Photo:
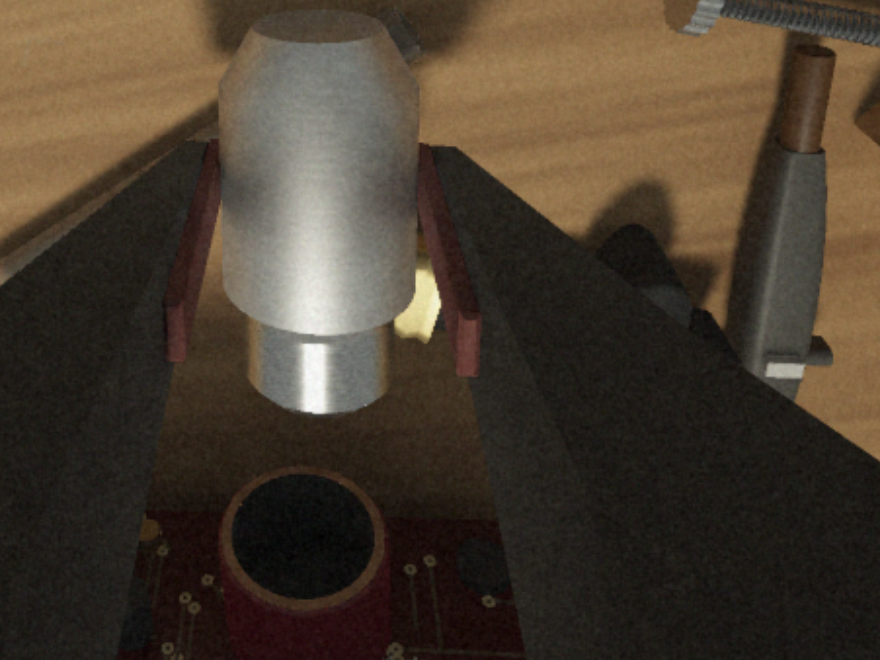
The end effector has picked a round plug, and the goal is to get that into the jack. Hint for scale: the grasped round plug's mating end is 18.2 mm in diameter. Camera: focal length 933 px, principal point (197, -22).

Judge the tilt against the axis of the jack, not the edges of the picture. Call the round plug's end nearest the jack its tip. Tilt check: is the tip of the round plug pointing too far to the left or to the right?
left
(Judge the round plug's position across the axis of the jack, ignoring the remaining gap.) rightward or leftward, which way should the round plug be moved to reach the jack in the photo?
leftward
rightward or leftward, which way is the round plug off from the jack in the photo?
rightward
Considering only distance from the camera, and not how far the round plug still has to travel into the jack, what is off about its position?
It is too close to the camera
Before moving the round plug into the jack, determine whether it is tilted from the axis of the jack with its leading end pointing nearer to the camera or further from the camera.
Nearer
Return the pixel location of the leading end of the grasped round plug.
(318, 383)
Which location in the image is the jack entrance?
(302, 532)
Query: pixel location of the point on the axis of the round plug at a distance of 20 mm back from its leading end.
(318, 233)
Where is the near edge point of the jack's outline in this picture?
(305, 599)
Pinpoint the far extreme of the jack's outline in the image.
(299, 473)
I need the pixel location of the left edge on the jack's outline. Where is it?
(231, 533)
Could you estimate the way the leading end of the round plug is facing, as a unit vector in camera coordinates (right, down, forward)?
[0.03, 0.98, 0.21]
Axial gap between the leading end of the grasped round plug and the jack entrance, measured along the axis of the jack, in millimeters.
25.5 mm
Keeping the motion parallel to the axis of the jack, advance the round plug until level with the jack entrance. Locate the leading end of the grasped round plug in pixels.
(328, 541)
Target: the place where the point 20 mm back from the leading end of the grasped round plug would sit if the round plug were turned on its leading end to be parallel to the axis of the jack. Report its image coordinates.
(309, 243)
